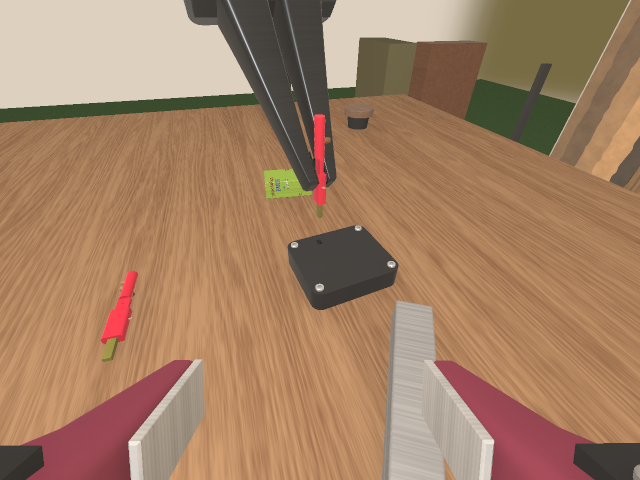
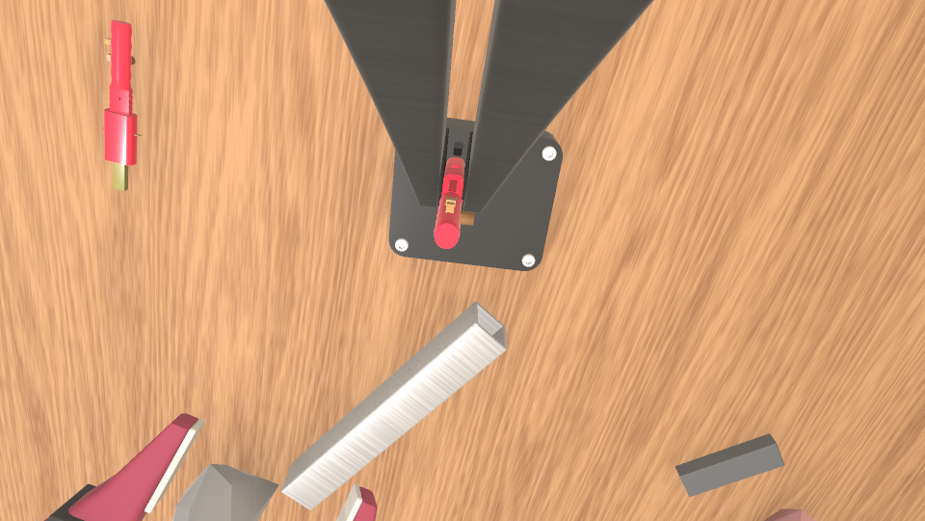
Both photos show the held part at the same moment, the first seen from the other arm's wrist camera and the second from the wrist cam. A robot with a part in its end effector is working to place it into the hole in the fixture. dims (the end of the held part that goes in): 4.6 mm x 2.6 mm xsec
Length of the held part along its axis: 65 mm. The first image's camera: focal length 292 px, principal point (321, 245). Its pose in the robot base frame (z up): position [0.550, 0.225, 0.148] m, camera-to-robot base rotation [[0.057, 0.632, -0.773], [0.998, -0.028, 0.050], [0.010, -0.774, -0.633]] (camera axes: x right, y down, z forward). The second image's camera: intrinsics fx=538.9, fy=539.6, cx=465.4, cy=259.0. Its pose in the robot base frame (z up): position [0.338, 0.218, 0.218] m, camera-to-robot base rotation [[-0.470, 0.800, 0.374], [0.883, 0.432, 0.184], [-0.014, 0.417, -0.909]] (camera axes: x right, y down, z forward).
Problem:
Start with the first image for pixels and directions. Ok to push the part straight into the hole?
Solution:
Yes. It's lined up and straight, so slide it straight in.
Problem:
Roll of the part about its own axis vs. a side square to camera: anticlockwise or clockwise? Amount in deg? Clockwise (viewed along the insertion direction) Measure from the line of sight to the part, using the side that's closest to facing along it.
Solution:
Can't tell exactly from this view: probably between 12° clockwise and 48° anticlockwise. A closer look or another angle would help.
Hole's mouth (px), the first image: (319, 241)
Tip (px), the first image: (319, 216)
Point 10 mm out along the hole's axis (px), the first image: (319, 230)
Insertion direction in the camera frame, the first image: [-0.01, 0.77, 0.63]
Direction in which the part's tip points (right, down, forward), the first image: [-0.01, 0.78, 0.63]
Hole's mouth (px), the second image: (458, 148)
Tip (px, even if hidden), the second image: (455, 164)
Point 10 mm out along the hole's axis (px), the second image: (457, 155)
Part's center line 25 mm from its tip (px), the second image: (452, 186)
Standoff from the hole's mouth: 2.27 cm
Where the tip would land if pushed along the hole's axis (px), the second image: (457, 149)
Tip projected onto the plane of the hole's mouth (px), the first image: (319, 242)
